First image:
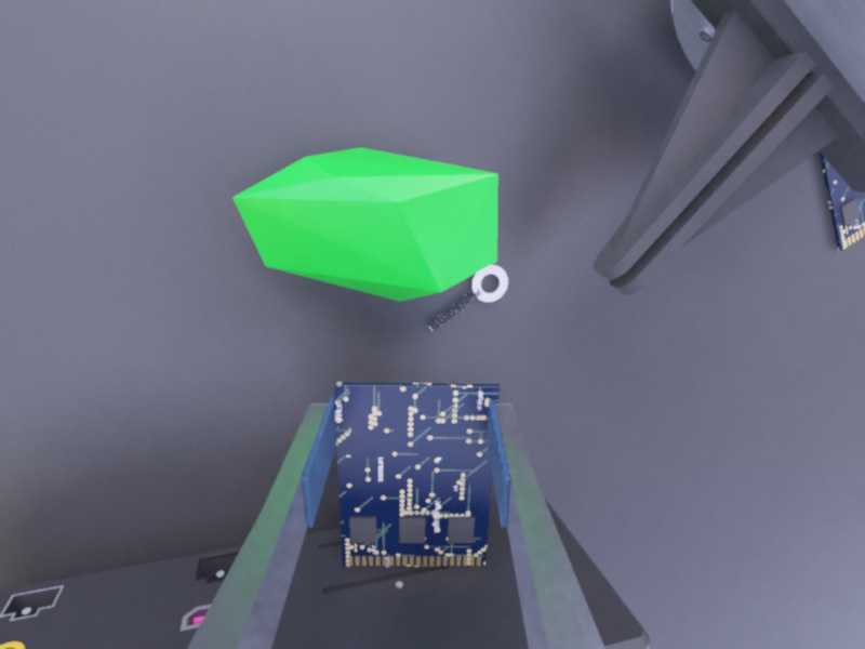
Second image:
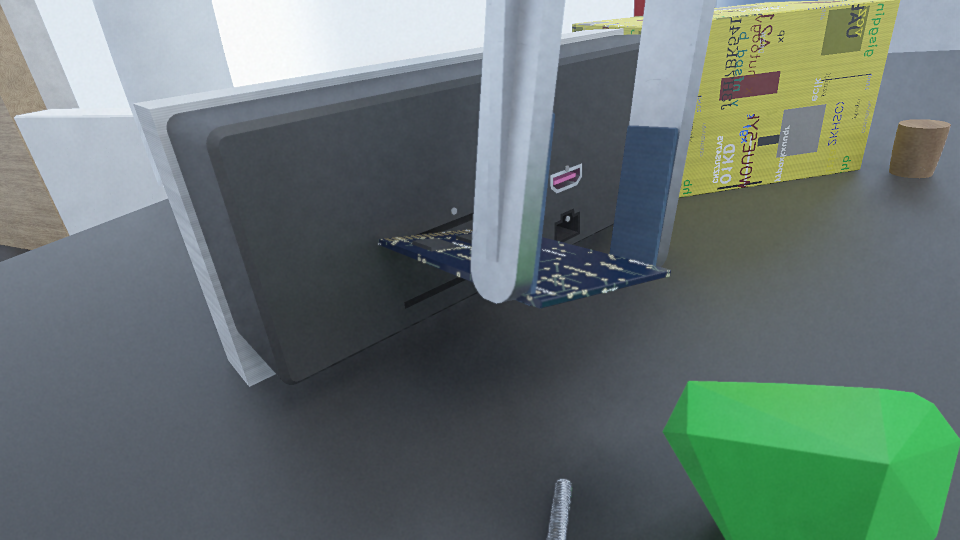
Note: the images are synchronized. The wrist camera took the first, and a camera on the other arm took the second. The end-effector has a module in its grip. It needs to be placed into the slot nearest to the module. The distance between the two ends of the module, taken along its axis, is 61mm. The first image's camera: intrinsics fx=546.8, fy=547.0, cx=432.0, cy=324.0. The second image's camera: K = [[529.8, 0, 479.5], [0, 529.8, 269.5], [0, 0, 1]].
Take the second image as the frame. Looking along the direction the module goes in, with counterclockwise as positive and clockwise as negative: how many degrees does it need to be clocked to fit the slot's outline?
13°

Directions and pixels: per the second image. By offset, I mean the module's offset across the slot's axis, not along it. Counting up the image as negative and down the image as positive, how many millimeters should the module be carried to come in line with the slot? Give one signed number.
-4 mm

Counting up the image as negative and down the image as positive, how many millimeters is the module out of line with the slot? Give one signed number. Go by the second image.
+4 mm

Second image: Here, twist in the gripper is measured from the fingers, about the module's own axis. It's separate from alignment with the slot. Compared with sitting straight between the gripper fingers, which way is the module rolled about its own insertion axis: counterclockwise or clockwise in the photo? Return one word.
counterclockwise

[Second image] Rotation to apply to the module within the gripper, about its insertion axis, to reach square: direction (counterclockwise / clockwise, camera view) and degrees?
clockwise, 2°

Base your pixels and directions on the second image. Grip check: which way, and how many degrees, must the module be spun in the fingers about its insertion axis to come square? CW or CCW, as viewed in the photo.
CW 2°

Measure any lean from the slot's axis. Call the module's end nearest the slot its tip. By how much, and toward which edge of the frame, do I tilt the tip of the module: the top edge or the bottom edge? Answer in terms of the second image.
3° toward the top edge

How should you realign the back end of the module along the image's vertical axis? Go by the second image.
Tilt it down

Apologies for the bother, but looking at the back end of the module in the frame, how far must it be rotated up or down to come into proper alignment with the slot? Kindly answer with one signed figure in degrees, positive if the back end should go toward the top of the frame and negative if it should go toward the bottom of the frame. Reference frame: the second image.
-3°

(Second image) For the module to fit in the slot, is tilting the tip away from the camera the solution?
No

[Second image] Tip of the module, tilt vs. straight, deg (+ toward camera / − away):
-4°

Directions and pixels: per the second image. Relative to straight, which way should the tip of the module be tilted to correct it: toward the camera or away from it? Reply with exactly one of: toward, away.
toward

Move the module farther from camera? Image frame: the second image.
Yes

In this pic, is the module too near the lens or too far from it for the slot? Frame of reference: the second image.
Too near
